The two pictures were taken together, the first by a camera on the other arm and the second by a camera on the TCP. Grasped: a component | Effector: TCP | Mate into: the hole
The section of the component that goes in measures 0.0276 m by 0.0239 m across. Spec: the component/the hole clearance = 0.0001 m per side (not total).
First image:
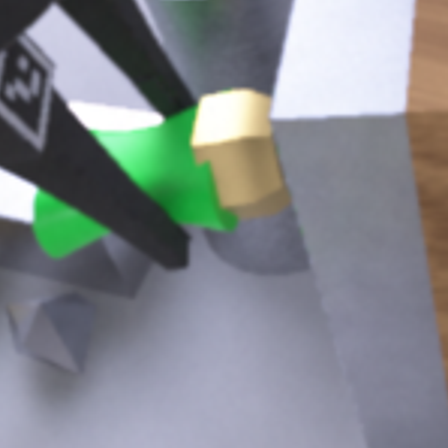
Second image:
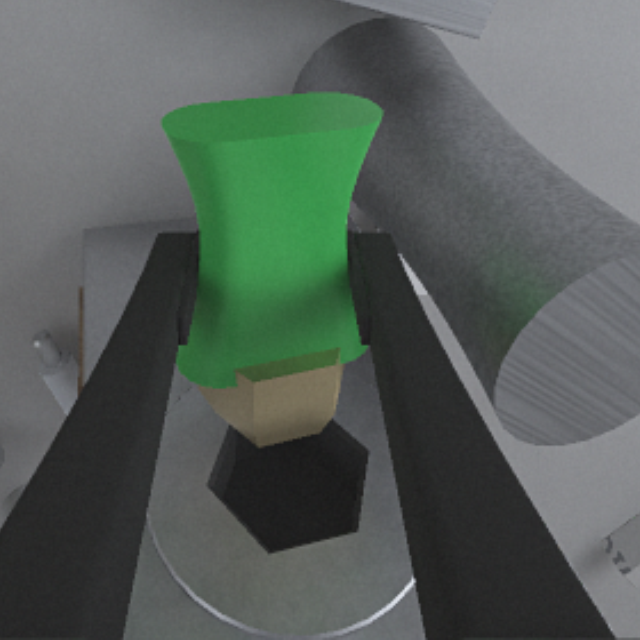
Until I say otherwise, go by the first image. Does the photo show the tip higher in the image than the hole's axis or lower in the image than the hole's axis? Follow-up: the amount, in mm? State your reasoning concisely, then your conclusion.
Tip at (287, 149), hole at (320, 115)
Gap along the axis ≈ 8.3 mm
Pushed straight in, it lands at (326, 147)
Its miss has a component of 31.8 px toward the bottom of the picture
Scale that way ≈ 4.87 px/mm
Offset = 31.8 / 4.87 = 6.5 mm
Final answer: 6.5 mm lower
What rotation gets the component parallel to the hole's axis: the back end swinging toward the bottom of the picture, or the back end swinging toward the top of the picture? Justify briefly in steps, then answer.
Tip at (287, 149)
30 mm back along its center line: (159, 171)
If it were straight, that would be at (154, 155)
The difference has a component of 15.5 px toward the bottom of the picture
At about 4.63 px/mm, that's 15.5 / 4.63 = 3.3 mm
Its back end leans asin(3.3 / 30) = 6° that way, so its tip points toward the top of the picture
Final answer: up
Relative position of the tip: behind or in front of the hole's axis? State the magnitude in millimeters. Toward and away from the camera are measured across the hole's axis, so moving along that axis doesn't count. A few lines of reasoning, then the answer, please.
The first image: tip at (287, 149), hole at (320, 115)
The second image: tip at (274, 399), hole at (290, 467)
Let g be the gap along the axis, d the offset away from the first image's camera, and s the offset downward in the first image
s ≈ 6.5 mm
In the first image it looks 7.3 mm out along the axis: 0.98 g - 0.2 d = 7.3
In the second image it looks 10.1 mm out along the axis: 0.59 g + 0.75 d + 0.31 s = 10.1
Solving: g = 8.3 mm, d = 4.2 mm
Final answer: 4.2 mm behind
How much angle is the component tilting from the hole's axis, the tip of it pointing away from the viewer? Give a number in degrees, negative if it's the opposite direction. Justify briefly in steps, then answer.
Tip at (287, 149)
30 mm back along its center line: (159, 171)
If it were straight, that would be at (154, 155)
The difference has a component of 3.0 px away from the viewer
At about 1.6 px/mm, that's 3.0 / 1.6 = 1.9 mm
Its back end leans asin(1.9 / 30) = 4° that way, so its tip points toward the viewer
Final answer: -4
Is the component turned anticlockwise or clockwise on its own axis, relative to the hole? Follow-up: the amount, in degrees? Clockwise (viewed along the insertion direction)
1° anticlockwise
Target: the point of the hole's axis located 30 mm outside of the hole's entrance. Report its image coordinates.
(182, 123)
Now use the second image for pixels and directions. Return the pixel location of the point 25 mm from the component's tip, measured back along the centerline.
(274, 281)
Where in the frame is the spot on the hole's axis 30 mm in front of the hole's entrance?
(305, 340)
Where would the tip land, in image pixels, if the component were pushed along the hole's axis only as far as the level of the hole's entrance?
(271, 430)
